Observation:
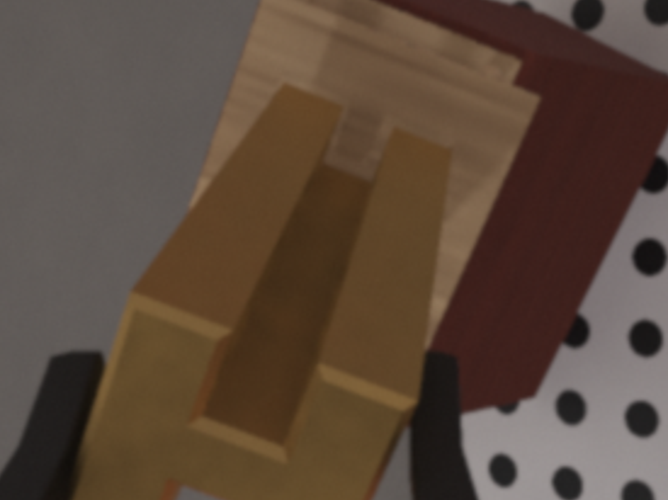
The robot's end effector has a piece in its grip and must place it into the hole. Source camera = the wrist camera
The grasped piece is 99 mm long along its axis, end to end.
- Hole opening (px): [337, 188]
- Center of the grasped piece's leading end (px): [338, 193]
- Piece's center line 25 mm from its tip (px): [320, 239]
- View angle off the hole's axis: 17 degrees
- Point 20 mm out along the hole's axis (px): [331, 218]
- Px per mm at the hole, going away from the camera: 4.6
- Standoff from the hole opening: 11.3 mm
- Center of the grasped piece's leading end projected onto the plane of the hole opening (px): [341, 176]
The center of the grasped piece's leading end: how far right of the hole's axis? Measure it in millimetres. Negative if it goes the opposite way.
0.4
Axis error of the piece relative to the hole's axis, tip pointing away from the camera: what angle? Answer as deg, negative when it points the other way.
-3
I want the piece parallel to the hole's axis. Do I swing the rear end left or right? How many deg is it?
4 degrees right
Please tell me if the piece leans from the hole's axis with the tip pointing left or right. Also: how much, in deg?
4 degrees right
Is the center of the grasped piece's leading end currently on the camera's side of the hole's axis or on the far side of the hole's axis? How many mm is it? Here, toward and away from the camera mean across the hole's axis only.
2.5 mm to the camera's side
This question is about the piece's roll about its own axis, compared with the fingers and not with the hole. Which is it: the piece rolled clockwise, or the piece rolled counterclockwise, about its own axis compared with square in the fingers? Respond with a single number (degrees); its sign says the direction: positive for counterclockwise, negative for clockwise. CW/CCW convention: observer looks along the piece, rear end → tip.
-21
